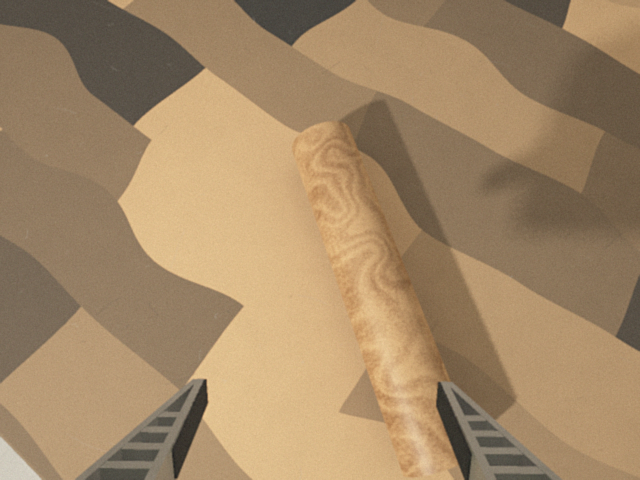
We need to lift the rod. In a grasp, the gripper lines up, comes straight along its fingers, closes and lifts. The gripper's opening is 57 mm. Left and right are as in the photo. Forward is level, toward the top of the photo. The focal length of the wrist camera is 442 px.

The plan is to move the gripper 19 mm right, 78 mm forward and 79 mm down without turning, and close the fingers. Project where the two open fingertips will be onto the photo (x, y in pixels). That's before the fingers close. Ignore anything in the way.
[301, 220] and [421, 221]

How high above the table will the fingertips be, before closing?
32 mm

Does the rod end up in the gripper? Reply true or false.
false
